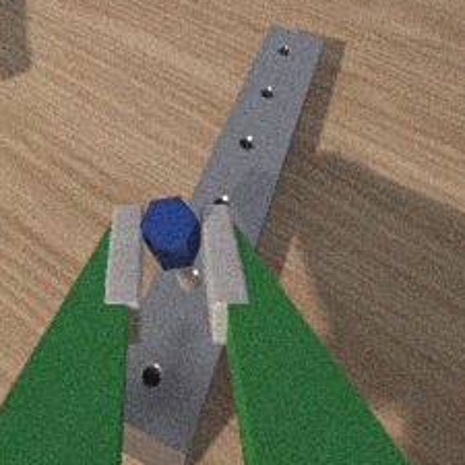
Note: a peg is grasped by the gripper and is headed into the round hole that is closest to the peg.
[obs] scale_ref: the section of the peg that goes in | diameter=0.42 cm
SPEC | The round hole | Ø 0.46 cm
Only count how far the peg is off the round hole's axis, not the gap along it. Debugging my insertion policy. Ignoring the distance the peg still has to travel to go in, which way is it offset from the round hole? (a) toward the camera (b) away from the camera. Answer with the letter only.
a
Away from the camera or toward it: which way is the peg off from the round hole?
toward
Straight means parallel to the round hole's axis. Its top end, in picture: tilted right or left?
left
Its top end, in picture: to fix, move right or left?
right
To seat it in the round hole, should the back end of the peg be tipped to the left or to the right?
right
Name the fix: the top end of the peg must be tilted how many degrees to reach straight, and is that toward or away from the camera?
11 degrees away from the camera
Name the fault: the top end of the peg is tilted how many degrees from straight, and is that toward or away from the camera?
11 degrees toward the camera
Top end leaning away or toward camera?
toward
